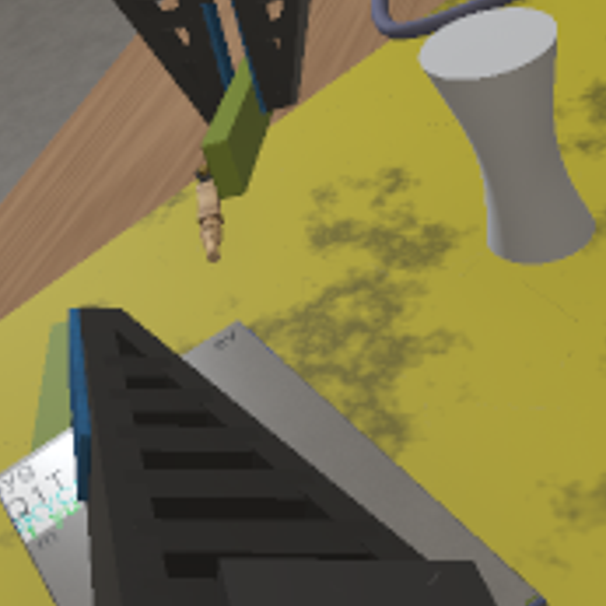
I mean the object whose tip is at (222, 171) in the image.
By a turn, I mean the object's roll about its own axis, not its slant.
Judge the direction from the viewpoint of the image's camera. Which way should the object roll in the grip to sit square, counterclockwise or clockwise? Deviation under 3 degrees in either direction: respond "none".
none
